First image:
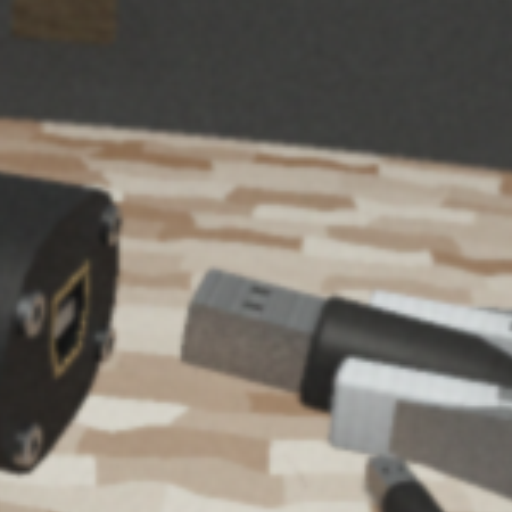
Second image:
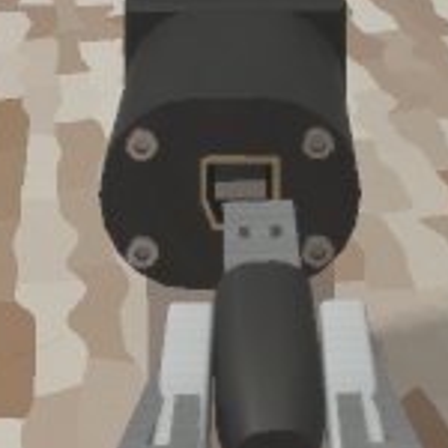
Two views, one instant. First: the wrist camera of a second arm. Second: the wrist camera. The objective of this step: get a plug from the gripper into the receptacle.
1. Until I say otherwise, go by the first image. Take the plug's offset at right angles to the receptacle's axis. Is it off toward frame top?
Yes
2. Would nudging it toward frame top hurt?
Yes
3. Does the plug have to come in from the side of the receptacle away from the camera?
Yes
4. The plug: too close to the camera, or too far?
Too far
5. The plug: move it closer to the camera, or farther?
Closer
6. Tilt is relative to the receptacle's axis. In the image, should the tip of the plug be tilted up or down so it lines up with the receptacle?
down
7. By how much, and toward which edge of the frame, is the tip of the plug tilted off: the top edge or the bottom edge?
4° toward the top edge
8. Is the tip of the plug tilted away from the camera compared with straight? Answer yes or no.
no
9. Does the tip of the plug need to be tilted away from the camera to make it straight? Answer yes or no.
yes
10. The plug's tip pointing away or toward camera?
toward
